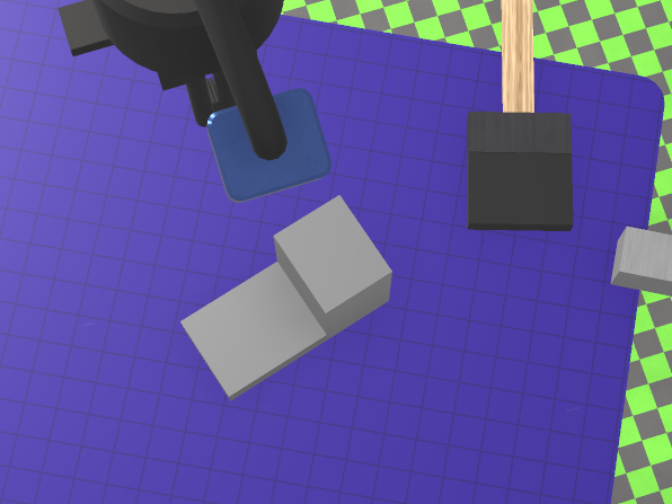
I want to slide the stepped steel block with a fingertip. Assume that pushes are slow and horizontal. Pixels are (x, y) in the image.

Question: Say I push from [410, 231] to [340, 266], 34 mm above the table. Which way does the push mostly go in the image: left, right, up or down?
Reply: left

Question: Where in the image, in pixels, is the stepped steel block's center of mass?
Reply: [313, 284]

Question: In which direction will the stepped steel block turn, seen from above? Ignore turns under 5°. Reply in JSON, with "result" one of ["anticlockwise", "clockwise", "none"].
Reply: {"result": "none"}
